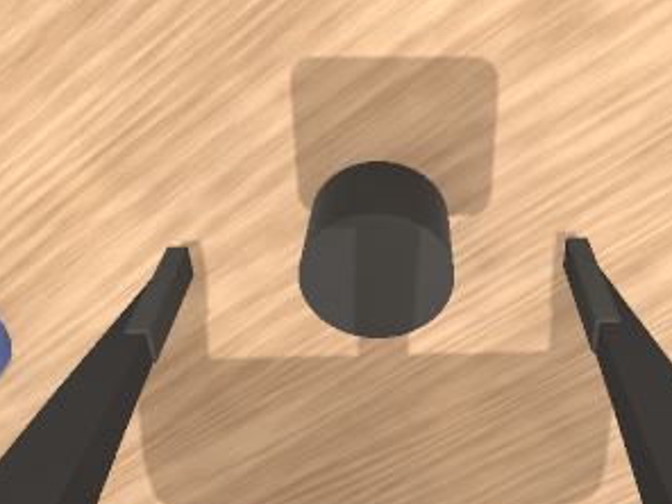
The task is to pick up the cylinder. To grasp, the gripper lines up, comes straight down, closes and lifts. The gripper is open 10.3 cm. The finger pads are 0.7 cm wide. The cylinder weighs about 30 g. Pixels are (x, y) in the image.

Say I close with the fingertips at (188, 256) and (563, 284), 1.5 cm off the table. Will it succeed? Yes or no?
Yes
